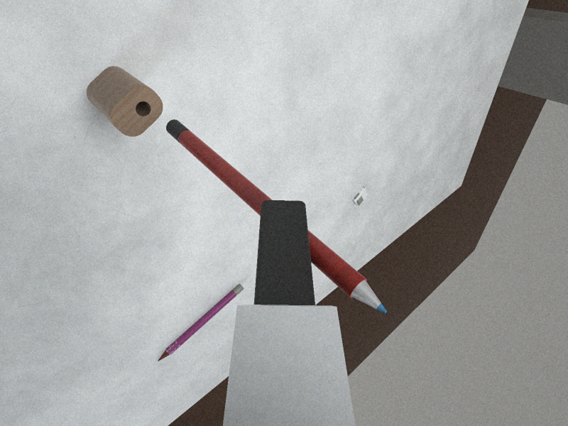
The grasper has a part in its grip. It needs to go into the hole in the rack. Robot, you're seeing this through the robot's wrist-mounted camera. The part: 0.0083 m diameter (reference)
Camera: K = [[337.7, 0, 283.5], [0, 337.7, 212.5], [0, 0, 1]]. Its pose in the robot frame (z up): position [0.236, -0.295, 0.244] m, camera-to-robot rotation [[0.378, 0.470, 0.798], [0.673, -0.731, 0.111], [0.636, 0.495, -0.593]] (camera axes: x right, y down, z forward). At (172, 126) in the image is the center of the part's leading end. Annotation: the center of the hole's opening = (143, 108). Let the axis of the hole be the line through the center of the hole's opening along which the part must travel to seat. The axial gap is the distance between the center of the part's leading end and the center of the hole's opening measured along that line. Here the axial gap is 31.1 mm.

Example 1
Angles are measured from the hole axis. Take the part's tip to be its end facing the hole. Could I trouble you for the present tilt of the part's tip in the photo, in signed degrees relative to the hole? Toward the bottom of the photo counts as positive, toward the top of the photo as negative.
-6°
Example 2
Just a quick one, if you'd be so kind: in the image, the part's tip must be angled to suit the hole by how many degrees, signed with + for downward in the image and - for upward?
+6°
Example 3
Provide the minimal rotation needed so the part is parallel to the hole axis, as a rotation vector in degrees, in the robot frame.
[-1, -6, 0]
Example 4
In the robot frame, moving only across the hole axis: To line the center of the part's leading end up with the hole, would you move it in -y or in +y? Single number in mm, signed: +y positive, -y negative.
-2.8
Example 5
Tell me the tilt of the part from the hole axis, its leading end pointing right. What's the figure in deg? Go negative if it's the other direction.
-2
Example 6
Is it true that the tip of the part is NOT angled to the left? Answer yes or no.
no
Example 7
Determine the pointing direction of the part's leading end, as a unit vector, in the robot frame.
[-0.10, 0.02, -0.99]
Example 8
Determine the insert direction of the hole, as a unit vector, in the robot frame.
[0.00, 0.00, -1.00]
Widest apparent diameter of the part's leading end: 12 px
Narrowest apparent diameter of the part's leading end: 10 px
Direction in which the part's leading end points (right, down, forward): [-0.66, -0.56, 0.51]
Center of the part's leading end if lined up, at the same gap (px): (166, 127)
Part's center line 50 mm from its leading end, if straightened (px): (222, 164)
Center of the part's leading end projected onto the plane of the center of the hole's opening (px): (149, 107)
